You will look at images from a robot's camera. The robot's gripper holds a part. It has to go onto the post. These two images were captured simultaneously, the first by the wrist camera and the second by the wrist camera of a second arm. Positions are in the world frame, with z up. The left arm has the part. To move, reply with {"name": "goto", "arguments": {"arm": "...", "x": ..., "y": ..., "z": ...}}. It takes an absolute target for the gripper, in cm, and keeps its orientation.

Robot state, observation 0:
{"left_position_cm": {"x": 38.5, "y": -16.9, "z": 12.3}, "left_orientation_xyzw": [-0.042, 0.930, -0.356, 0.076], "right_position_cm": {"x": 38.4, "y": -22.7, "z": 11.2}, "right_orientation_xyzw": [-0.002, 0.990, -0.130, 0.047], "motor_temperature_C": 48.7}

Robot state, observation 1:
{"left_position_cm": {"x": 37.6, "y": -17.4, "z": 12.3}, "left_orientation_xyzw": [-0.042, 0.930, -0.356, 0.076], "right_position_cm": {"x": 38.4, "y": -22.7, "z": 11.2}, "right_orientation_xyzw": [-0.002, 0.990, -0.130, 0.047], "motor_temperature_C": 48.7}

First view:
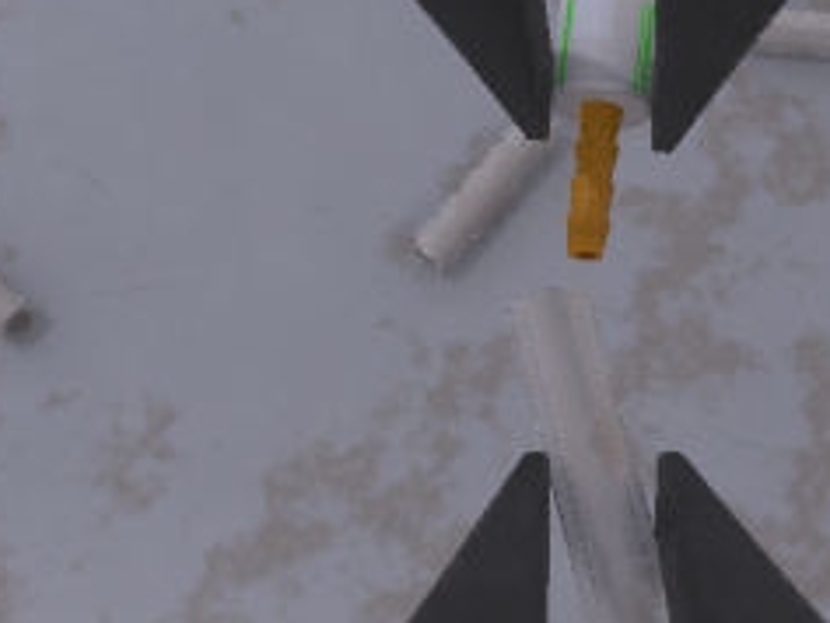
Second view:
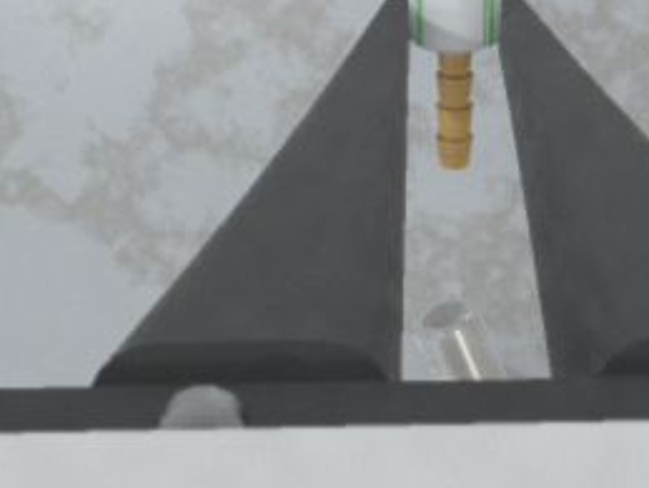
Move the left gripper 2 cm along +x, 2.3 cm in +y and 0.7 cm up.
{"name": "goto", "arguments": {"arm": "left", "x": 39.6, "y": -15.1, "z": 13.0}}
